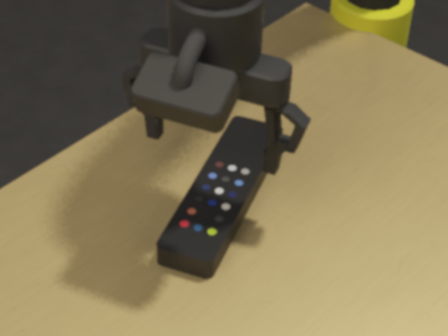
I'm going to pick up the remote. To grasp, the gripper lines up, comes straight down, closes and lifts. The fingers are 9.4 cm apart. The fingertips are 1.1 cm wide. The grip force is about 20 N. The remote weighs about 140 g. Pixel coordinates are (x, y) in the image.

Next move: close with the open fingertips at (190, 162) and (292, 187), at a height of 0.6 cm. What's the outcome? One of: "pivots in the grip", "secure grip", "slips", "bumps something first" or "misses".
secure grip
